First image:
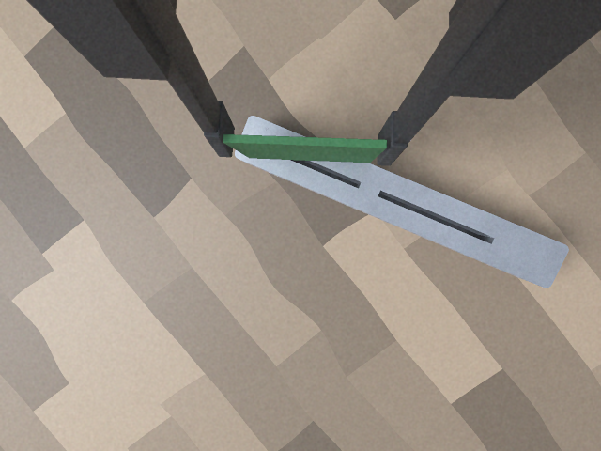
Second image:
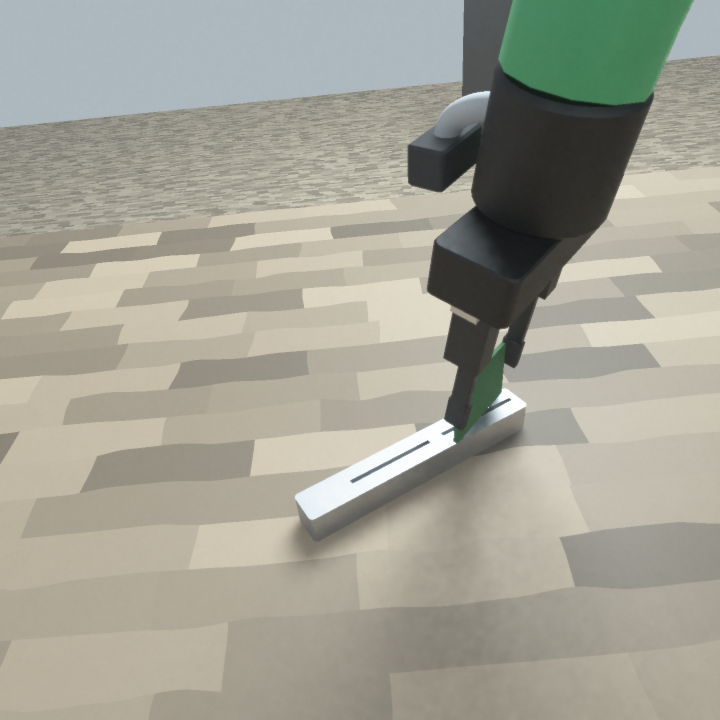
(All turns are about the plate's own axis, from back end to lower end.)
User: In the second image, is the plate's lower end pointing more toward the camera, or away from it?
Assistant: Away
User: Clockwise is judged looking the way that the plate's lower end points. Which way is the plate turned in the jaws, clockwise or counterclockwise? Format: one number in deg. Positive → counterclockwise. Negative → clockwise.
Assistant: 0
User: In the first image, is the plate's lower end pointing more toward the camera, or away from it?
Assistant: Away
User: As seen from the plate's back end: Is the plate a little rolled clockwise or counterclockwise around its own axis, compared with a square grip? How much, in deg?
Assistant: 0°
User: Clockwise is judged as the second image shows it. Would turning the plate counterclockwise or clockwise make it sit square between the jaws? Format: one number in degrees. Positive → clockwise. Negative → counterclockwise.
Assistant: 0
